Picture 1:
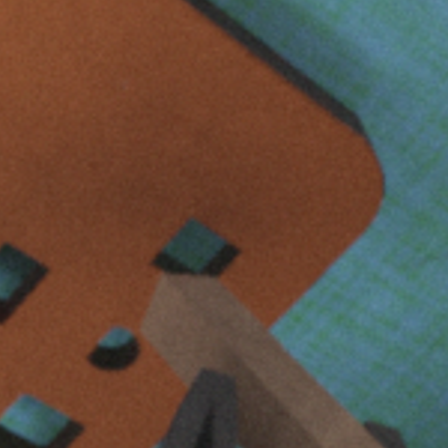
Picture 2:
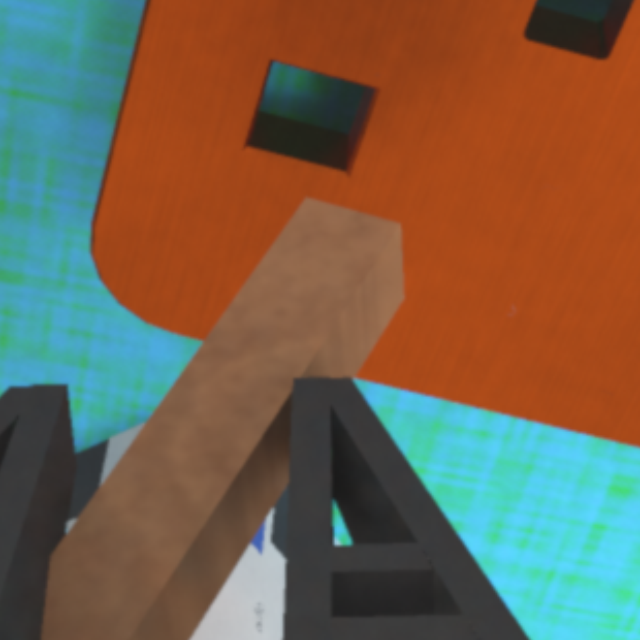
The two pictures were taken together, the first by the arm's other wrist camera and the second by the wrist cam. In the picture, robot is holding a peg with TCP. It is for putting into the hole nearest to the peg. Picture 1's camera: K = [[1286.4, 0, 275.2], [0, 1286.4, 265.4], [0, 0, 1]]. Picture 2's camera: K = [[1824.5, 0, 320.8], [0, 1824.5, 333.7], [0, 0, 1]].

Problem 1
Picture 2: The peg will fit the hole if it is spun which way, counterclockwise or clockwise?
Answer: clockwise
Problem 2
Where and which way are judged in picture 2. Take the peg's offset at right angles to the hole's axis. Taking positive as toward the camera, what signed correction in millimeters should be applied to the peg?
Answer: +1 mm
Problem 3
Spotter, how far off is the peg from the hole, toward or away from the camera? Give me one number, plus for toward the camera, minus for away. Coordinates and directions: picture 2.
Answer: -1 mm
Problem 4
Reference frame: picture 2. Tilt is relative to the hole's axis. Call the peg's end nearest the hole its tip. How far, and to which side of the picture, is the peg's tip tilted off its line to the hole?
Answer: 23° to the right
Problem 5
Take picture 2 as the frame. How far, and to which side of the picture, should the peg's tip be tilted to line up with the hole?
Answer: 23° to the left
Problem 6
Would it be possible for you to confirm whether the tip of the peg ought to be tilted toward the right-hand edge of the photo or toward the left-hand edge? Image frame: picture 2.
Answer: It ought to be tilted toward the left-hand edge.
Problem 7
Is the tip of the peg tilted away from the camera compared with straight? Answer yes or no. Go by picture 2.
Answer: no
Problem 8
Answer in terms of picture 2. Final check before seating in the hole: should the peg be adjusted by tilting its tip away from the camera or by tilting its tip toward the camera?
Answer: It should be adjusted by tilting its tip 10° away from the camera.
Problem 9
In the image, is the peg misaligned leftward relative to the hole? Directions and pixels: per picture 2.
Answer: No
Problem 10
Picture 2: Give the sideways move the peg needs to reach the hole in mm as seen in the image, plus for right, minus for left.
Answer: -4 mm
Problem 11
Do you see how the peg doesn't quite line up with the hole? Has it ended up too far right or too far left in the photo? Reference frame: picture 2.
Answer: It's ended up too far right.
